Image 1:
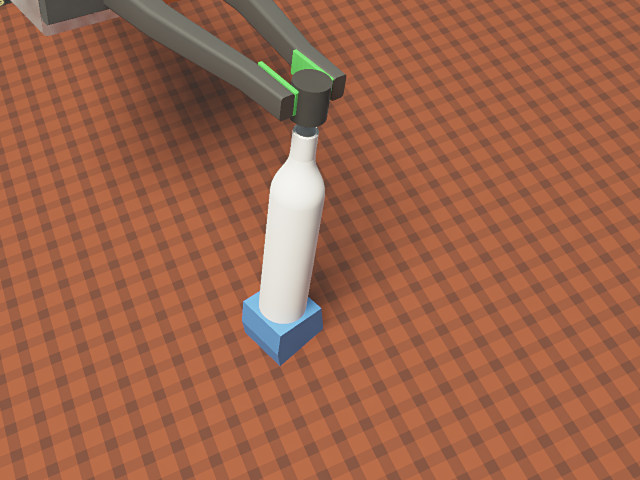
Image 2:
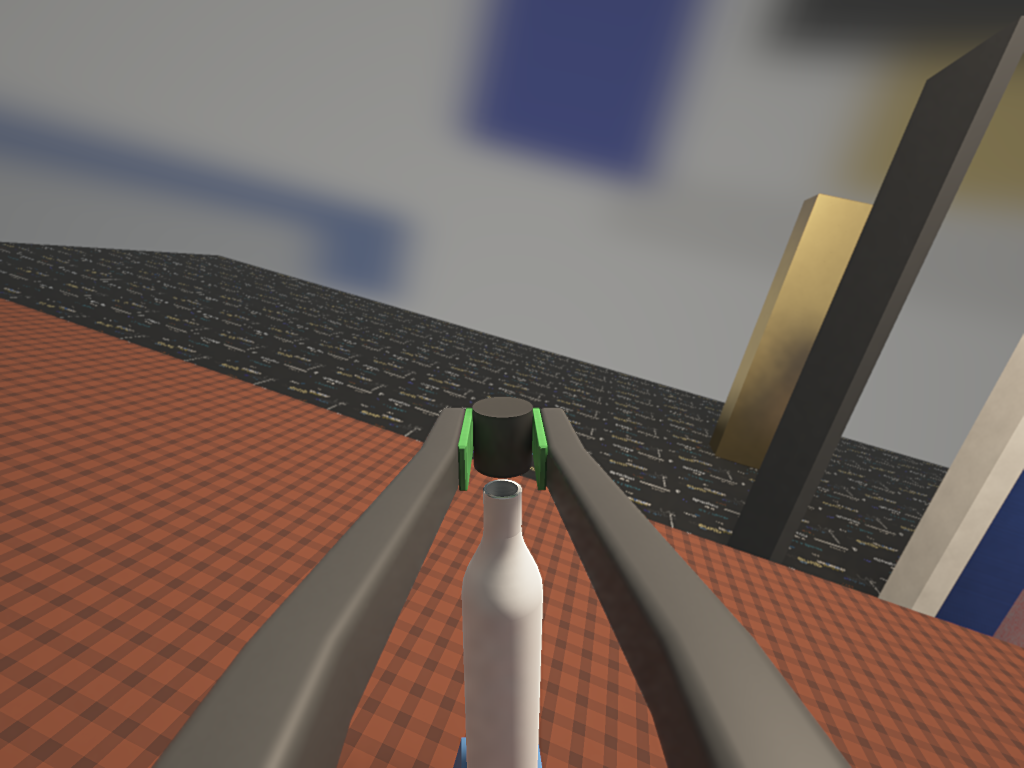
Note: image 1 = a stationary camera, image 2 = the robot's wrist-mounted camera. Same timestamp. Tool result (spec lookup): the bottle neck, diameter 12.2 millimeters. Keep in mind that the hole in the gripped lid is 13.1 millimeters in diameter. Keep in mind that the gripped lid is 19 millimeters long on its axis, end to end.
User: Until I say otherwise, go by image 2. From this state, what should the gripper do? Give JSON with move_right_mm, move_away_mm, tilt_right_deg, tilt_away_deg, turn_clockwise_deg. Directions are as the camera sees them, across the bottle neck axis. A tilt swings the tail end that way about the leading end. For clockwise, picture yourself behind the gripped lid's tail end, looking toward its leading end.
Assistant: {"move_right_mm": -0.1, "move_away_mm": 0.2, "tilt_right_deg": 0, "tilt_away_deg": 0, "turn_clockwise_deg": 0}

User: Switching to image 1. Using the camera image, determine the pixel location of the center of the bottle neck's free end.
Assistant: [305, 130]

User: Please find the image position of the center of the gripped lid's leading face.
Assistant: [307, 115]

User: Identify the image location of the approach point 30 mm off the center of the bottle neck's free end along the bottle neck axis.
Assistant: [313, 75]

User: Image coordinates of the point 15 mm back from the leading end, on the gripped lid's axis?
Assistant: [311, 88]

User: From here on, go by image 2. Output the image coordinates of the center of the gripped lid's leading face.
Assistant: [502, 464]

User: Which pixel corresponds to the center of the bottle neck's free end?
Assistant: [502, 488]

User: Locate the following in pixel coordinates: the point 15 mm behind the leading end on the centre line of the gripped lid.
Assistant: [502, 419]

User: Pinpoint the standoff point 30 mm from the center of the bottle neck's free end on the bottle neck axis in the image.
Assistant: [502, 398]

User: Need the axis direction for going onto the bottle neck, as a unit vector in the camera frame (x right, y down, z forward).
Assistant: [-0.01, 0.96, 0.30]

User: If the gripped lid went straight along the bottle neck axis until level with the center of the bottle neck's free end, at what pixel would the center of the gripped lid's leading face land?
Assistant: [502, 488]

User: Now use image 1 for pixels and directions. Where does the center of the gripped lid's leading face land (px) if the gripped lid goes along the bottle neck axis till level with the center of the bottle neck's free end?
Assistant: [305, 130]

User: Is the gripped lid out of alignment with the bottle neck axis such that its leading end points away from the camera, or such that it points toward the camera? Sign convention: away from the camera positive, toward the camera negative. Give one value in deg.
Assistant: 0
